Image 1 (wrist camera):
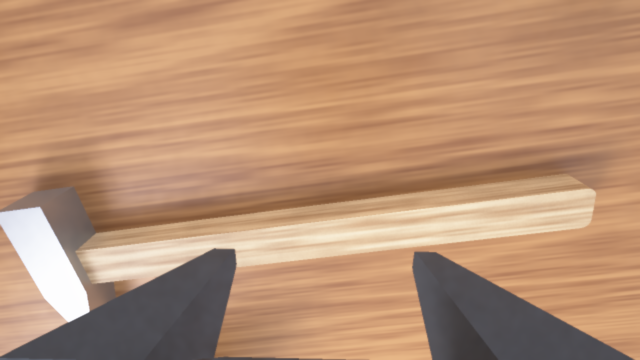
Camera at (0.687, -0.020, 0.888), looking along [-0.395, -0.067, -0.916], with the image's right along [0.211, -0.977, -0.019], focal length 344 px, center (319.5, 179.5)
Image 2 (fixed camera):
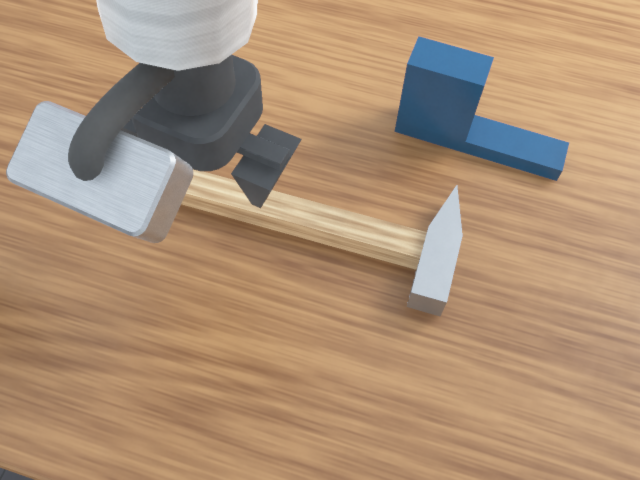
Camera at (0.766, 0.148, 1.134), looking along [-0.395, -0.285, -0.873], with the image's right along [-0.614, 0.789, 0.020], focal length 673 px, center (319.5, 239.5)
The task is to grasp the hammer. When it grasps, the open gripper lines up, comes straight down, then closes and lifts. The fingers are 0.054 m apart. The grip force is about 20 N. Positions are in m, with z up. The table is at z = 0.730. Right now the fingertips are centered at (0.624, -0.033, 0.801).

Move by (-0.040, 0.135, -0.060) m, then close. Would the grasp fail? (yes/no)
no

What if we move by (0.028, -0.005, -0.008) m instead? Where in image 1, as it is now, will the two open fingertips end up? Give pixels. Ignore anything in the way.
(270, 166) and (453, 168)

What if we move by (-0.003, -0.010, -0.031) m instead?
(278, 220) and (416, 223)
